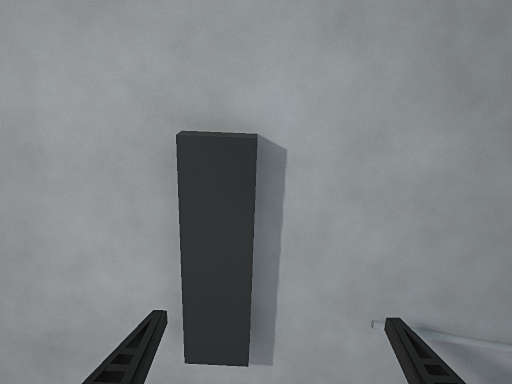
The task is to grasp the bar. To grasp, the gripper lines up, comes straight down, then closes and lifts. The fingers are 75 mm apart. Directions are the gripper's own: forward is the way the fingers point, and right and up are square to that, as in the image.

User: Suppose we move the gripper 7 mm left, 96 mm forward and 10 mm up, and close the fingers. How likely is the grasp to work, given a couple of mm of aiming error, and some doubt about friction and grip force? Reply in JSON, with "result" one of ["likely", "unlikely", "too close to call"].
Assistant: {"result": "unlikely"}
